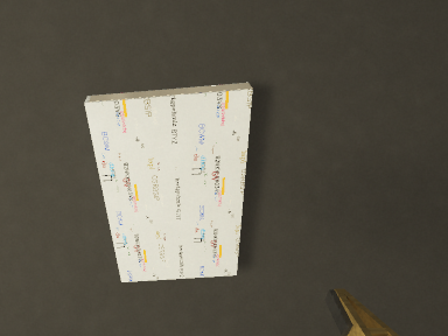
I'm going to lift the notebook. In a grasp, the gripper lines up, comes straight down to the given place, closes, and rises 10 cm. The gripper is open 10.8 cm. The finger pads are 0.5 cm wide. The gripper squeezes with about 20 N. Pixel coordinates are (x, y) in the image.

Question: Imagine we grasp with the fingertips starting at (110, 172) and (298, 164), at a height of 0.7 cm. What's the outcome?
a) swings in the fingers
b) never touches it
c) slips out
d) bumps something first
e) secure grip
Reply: d
